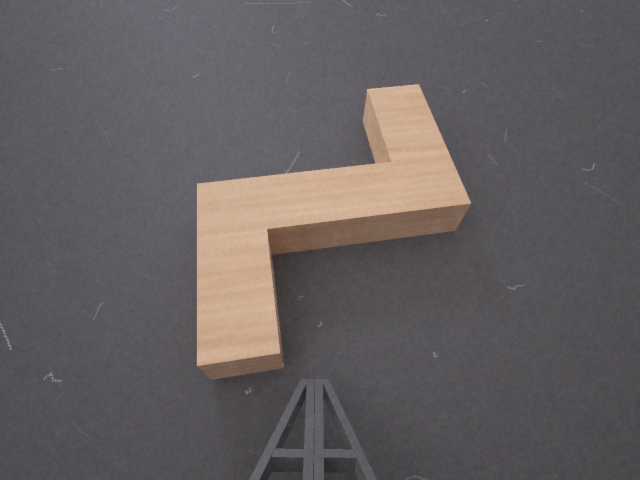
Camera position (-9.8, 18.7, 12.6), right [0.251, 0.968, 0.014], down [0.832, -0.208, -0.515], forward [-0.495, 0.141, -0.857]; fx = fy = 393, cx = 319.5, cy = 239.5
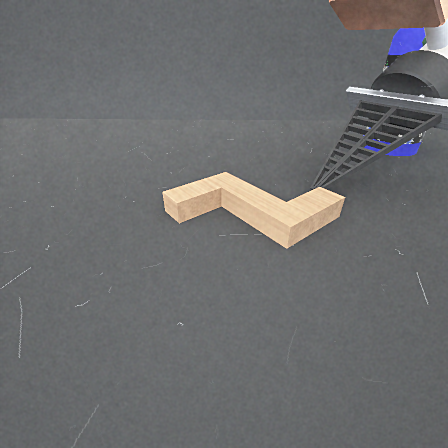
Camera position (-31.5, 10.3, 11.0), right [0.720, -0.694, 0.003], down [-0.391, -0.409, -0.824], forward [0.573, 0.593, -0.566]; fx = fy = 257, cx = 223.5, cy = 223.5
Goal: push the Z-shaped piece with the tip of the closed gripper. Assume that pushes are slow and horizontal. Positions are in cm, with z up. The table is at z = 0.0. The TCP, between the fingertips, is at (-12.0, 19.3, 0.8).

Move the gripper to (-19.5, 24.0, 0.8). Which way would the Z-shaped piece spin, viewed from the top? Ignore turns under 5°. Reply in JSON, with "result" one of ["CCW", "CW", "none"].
{"result": "CCW"}

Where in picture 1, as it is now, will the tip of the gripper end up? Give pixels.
(383, 162)

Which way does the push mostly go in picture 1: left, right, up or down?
up

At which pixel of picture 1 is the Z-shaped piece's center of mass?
(331, 208)

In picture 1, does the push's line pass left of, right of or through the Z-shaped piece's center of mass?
Right of it
